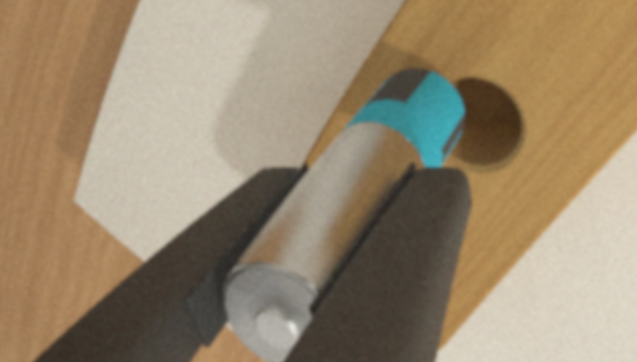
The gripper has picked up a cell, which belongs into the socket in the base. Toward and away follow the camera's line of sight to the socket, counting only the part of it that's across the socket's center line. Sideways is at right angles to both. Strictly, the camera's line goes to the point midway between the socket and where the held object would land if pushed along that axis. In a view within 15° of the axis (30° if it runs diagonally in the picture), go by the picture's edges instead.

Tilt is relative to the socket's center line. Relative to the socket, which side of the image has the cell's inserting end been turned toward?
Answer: Left

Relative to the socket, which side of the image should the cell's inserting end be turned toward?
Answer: Right

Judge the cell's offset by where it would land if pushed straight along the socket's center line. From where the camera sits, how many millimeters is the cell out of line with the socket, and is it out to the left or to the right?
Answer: 7.8 mm, to the left

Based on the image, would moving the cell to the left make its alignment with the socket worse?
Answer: Yes
